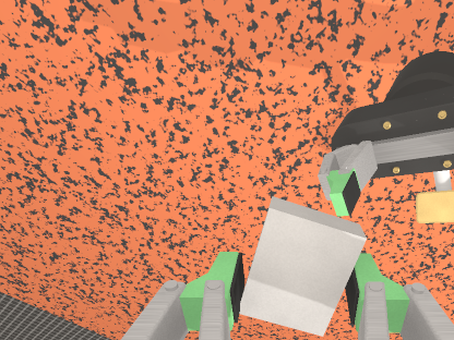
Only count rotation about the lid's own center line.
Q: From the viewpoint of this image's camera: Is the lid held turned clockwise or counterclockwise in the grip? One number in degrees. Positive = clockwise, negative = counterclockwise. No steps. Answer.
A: 17.6
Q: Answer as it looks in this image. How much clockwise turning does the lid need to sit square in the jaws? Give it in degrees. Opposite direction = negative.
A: -17.6
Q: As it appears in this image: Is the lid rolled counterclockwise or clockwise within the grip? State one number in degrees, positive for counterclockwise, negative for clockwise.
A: -17.6
